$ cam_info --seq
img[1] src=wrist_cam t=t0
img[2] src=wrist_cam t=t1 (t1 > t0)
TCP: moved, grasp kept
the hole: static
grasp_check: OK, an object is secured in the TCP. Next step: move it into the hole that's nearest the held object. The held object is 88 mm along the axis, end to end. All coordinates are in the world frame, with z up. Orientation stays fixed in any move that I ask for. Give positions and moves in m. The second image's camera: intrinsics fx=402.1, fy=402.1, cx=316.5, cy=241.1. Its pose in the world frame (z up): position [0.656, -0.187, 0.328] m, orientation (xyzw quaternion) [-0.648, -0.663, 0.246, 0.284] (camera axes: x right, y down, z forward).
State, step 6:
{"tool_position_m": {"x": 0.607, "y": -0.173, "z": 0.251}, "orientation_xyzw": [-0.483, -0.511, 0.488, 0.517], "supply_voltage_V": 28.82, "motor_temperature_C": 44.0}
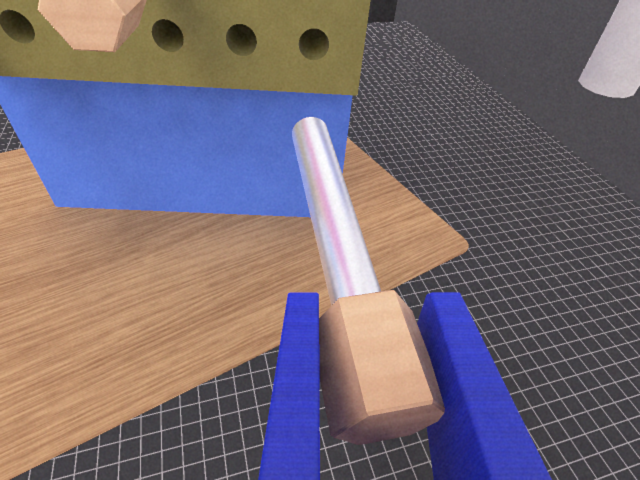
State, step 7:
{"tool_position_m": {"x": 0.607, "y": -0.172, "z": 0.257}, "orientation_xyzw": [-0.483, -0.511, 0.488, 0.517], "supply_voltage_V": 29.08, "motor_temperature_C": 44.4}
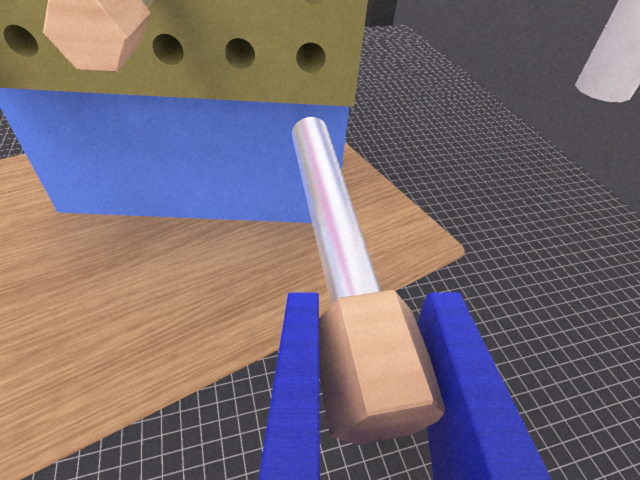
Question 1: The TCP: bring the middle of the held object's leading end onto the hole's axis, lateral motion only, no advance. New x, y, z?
{"x": 0.607, "y": -0.172, "z": 0.255}
